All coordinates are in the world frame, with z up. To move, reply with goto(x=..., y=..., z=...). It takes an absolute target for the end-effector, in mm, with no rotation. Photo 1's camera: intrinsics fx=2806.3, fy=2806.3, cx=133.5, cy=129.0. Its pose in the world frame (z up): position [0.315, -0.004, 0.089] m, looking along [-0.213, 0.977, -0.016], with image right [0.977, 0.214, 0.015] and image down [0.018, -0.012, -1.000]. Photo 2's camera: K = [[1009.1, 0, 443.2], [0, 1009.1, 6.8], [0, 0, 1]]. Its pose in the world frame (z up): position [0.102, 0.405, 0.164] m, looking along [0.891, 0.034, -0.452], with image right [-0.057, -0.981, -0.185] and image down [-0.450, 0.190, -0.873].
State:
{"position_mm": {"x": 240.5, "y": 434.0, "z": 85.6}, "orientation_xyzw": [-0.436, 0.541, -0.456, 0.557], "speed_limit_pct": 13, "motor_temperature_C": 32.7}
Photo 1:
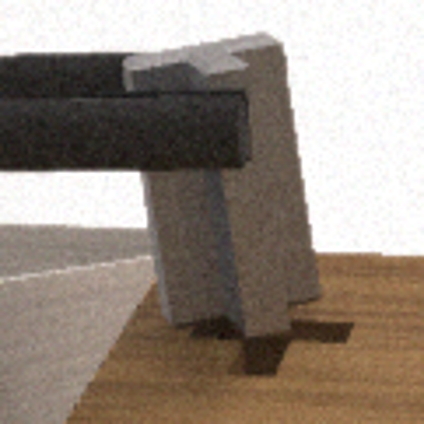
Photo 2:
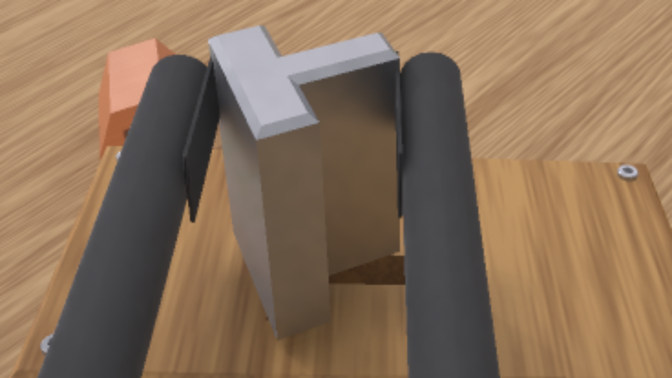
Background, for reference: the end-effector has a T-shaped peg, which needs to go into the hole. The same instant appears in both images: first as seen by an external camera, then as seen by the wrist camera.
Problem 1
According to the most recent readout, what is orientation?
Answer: [-0.436, 0.541, -0.456, 0.557]
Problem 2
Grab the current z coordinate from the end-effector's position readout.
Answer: 85.6 mm
